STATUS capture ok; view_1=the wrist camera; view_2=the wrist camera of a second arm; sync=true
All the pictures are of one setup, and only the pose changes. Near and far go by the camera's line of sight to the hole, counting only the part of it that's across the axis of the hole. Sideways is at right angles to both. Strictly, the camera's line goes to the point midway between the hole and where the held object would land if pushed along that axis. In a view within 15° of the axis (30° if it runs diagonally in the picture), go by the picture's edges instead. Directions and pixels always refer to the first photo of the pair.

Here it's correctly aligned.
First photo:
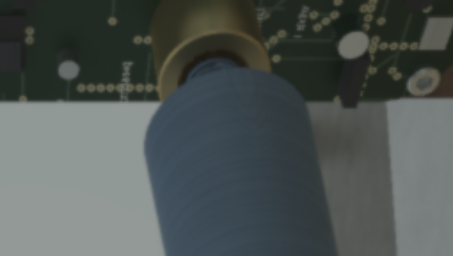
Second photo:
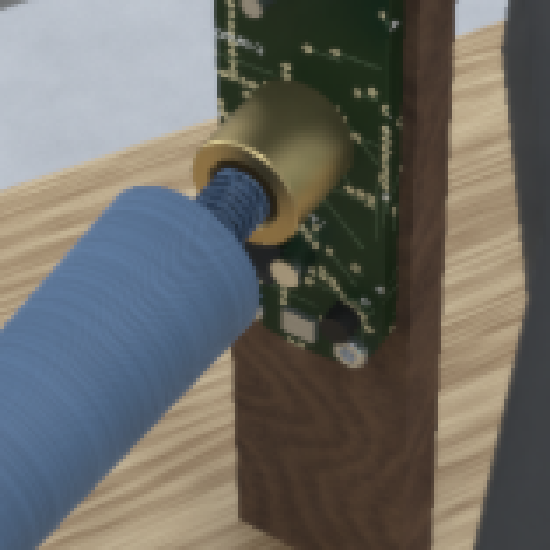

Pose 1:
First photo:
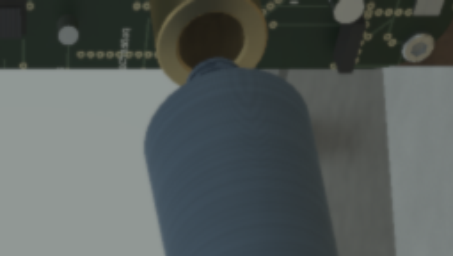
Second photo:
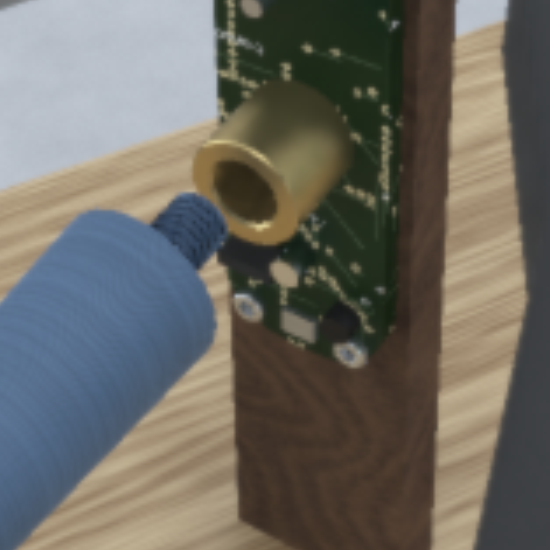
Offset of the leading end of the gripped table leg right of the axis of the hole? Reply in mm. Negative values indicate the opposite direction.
-0.9
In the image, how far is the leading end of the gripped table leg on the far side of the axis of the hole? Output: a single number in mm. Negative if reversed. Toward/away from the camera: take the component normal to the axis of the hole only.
2.2
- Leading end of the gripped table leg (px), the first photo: x=214, y=82
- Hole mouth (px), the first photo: x=211, y=44

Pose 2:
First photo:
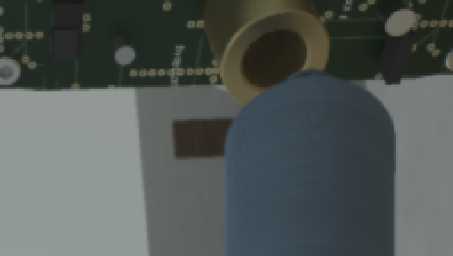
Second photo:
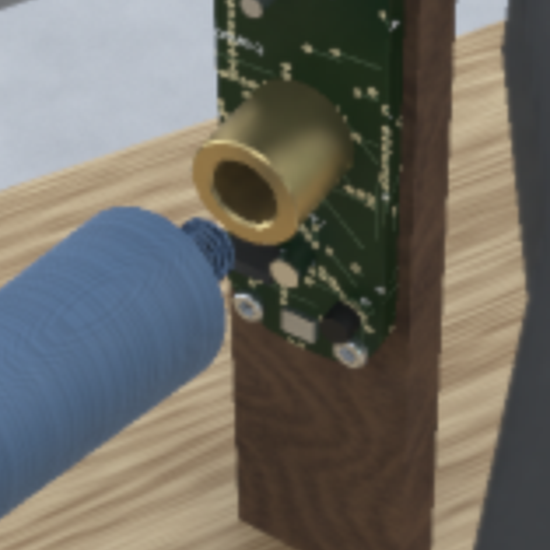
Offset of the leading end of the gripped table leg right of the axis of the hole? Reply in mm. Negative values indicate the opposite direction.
2.9
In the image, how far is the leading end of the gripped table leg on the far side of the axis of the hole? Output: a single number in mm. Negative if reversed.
2.3
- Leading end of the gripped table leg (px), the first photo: x=308, y=93
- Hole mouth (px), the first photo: x=275, y=61

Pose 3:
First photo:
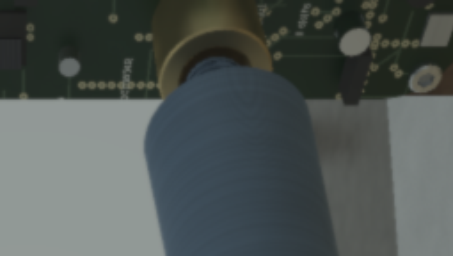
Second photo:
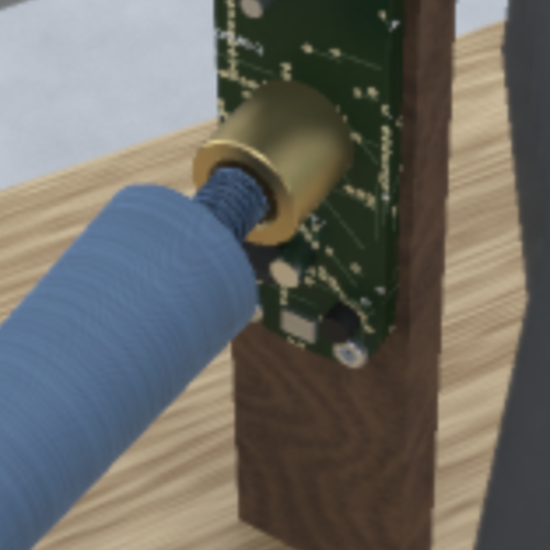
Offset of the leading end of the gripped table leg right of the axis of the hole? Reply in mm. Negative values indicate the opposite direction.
-0.2
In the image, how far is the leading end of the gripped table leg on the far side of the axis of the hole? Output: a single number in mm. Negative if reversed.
0.2
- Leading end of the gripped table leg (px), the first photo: x=214, y=81
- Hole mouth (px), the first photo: x=215, y=79
